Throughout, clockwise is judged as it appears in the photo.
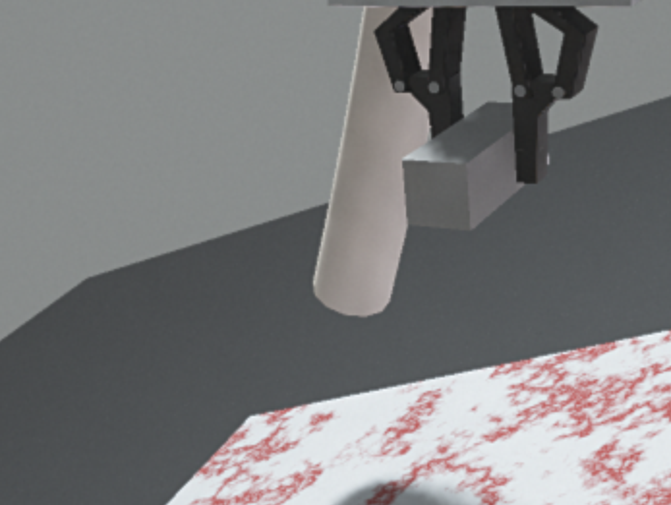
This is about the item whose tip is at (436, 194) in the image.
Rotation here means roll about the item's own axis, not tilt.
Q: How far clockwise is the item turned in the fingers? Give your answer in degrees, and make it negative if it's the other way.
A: 0.0
